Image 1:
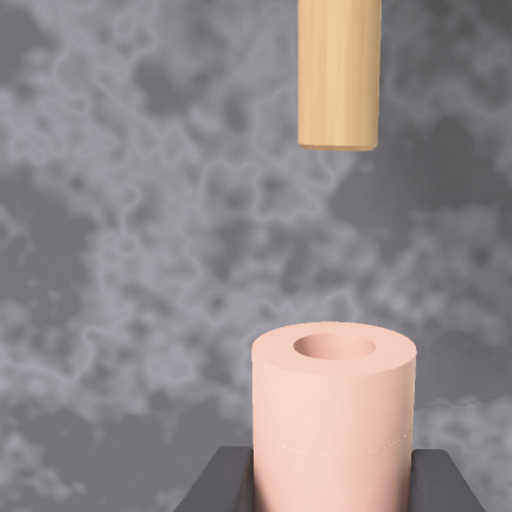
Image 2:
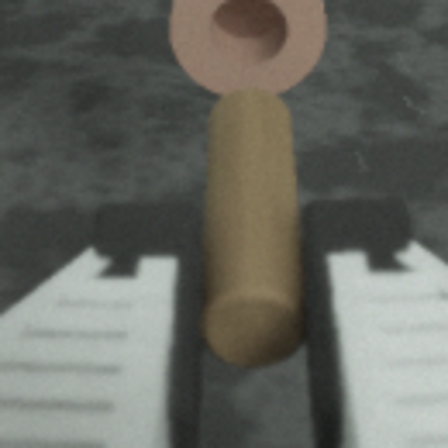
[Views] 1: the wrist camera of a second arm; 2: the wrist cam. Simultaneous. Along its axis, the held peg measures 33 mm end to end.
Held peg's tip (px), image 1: [337, 149]
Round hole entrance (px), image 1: [334, 345]
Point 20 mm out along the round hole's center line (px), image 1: [337, 160]
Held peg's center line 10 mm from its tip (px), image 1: [339, 46]
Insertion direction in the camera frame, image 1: [-0.02, 0.97, 0.24]
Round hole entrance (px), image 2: [248, 30]
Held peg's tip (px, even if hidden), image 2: [249, 121]
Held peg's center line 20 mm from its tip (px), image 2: [252, 235]
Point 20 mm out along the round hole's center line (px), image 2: [249, 115]
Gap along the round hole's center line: 21 mm
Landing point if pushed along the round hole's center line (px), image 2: [248, 30]
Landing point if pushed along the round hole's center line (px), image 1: [334, 345]

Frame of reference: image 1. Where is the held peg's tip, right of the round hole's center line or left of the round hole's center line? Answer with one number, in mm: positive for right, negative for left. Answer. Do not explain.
0

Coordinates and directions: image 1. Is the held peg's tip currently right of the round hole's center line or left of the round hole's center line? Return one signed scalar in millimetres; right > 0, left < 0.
0

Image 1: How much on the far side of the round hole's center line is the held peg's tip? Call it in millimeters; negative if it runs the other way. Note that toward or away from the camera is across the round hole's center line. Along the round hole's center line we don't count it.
0
